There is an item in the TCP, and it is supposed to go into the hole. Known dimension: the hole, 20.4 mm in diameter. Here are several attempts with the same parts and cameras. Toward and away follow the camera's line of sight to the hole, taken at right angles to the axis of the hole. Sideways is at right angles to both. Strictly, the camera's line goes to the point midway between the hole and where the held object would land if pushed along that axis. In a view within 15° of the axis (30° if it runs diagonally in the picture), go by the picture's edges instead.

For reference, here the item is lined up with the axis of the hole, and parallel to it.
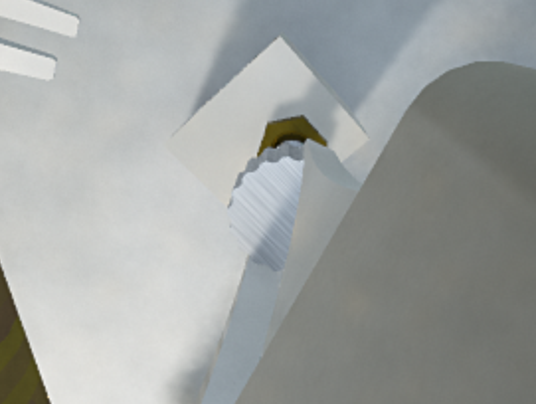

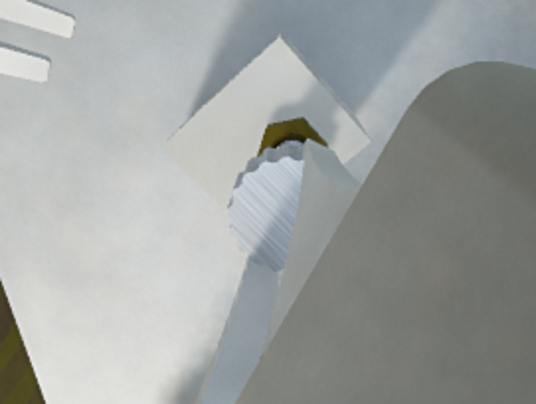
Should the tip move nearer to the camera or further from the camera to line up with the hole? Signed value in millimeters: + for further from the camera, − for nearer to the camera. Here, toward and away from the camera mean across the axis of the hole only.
+0.1
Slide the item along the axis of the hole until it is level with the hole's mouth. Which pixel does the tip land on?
(291,154)

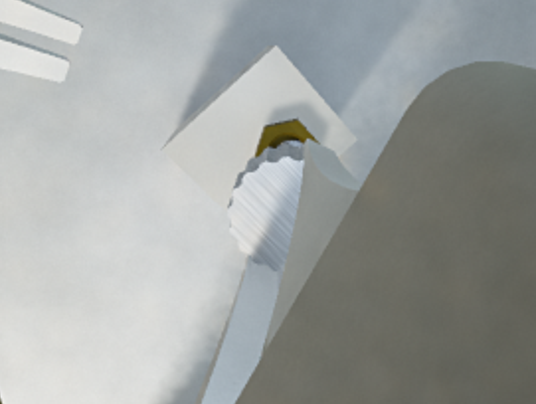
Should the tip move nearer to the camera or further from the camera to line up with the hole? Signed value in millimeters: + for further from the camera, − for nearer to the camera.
+3.7
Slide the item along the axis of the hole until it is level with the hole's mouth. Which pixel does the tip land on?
(286,146)

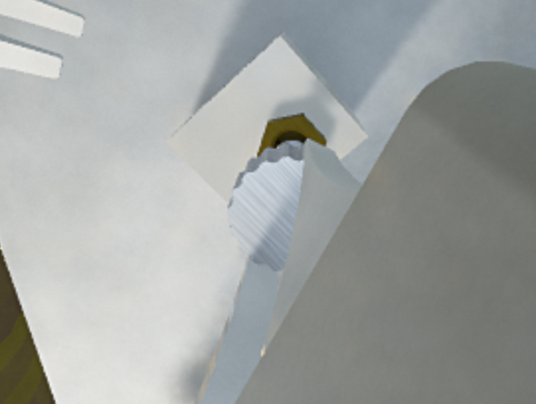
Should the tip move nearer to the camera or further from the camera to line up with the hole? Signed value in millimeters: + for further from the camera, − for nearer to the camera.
+0.1
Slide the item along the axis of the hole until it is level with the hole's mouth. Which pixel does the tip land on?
(291,149)

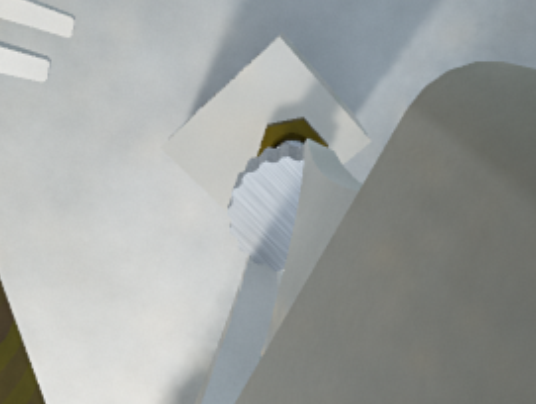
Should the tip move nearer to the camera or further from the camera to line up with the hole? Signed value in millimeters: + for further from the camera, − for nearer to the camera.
0.0
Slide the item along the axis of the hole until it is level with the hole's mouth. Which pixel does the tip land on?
(291,154)

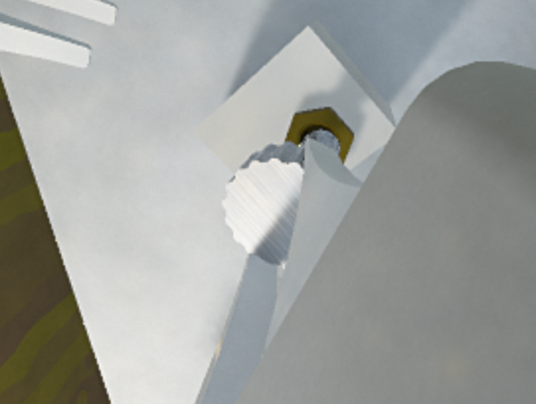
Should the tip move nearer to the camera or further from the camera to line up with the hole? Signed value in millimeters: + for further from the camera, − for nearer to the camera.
+2.4
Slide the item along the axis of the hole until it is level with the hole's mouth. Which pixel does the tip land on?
(323,140)

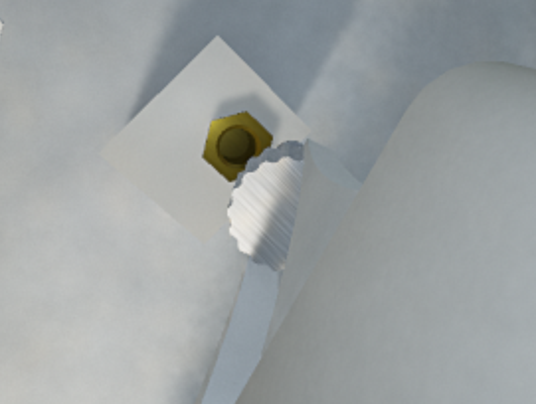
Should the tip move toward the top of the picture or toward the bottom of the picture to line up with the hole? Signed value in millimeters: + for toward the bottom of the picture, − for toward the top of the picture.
-4.8
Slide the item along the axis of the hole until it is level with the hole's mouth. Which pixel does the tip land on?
(285,154)

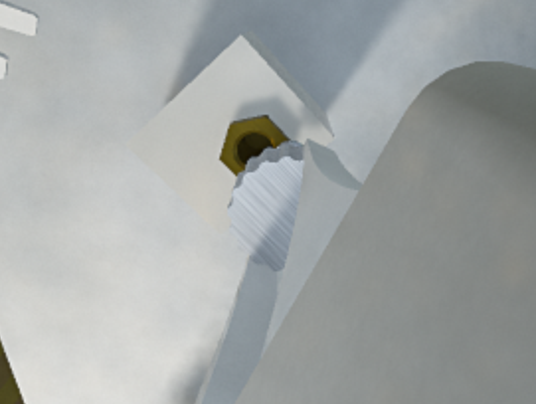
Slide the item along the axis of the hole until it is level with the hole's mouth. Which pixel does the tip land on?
(291,153)
